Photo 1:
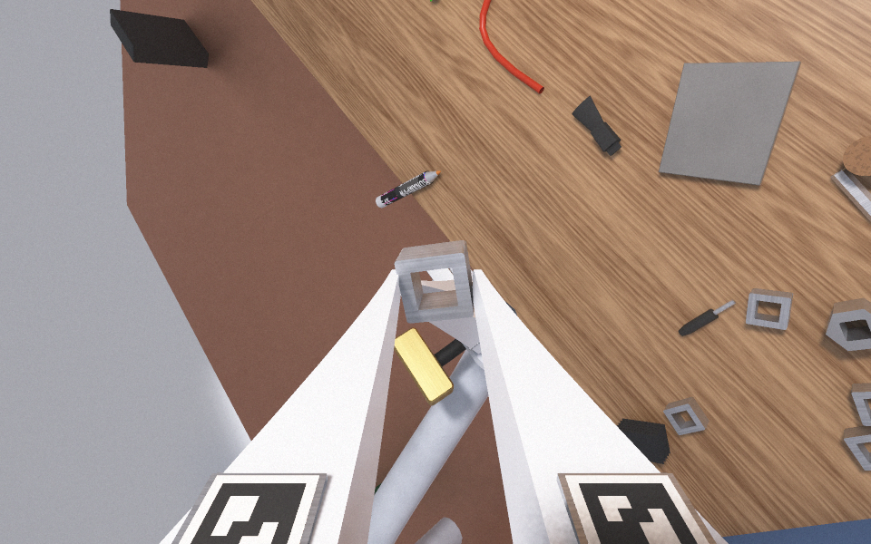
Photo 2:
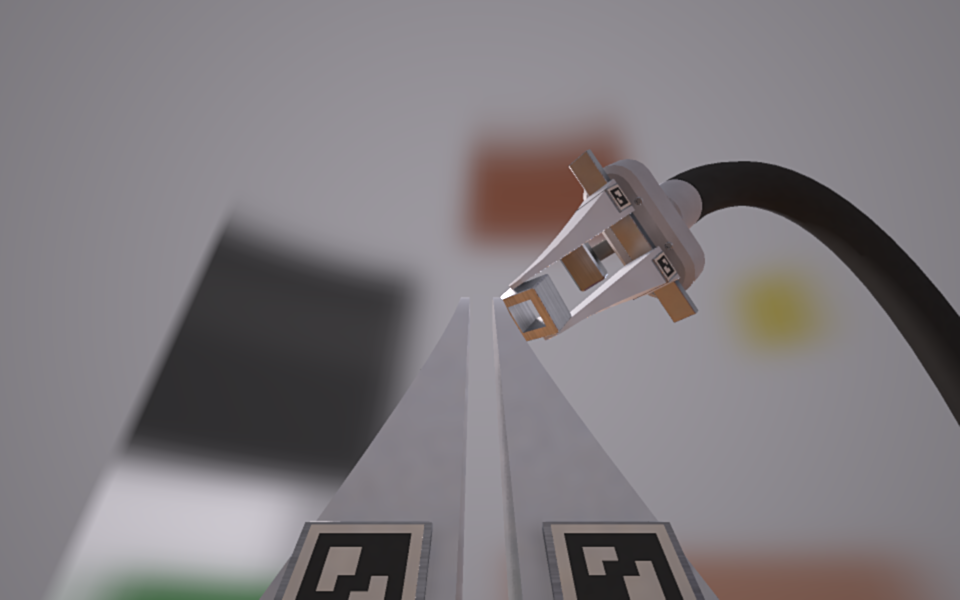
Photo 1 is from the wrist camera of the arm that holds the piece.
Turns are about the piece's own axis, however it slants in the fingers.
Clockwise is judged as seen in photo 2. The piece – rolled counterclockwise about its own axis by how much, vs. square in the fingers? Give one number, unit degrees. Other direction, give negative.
-10
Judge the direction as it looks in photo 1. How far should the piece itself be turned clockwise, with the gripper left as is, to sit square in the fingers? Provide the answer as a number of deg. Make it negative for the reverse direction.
10
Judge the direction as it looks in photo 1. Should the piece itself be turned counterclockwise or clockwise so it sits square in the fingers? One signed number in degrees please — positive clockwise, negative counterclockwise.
10
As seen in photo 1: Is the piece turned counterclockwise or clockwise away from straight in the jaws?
counterclockwise
